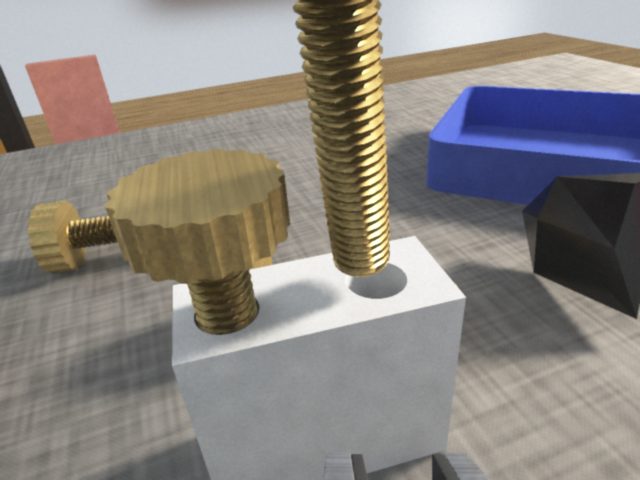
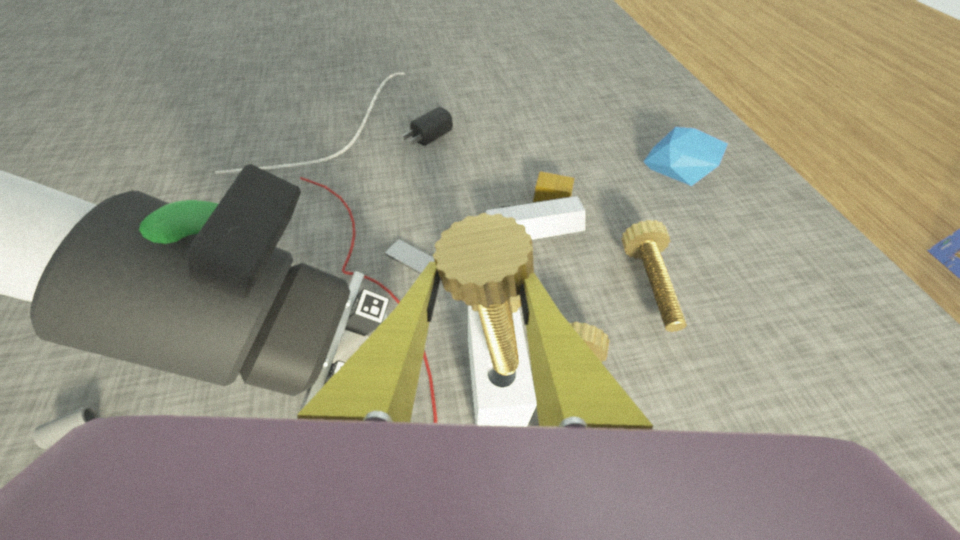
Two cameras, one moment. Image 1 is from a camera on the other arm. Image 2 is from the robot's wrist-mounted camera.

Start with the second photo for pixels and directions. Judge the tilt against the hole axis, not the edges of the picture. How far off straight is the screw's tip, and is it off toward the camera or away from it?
2.9°, toward the camera
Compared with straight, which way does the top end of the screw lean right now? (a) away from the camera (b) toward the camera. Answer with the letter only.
a
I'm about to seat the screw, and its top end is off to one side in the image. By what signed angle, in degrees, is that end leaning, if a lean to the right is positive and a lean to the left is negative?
-10.5°
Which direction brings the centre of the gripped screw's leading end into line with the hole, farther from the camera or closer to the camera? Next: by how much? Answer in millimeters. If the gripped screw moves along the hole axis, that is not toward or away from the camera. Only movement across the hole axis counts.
Closer, 4 mm
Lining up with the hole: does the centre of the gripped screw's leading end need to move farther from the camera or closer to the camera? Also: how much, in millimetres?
Closer, 4 mm
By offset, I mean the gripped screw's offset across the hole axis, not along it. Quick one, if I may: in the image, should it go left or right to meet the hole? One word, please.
left
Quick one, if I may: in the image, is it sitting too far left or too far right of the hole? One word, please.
right
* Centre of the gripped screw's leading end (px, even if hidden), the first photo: (361, 257)
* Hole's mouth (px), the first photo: (376, 279)
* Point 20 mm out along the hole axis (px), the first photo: (375, 216)
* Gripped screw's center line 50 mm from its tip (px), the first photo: (344, 82)
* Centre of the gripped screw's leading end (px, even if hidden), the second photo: (505, 362)
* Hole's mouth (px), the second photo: (501, 373)
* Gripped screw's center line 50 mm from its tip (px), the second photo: (495, 311)
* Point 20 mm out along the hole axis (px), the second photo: (504, 359)
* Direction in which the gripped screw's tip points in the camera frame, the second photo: [0.15, 0.65, 0.74]
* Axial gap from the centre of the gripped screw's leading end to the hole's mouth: 7 mm
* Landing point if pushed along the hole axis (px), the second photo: (504, 367)
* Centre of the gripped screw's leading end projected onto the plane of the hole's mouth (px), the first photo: (361, 276)
